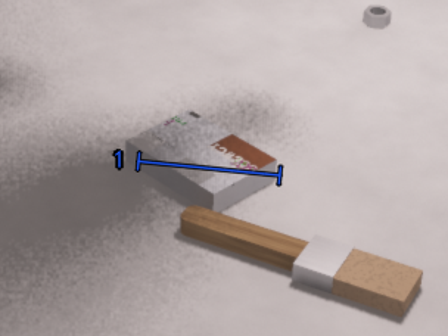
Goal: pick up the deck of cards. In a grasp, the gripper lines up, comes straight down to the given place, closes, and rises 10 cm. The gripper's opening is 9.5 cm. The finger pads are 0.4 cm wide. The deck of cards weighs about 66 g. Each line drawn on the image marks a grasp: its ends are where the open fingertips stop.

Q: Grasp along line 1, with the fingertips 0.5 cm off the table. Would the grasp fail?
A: Yes.
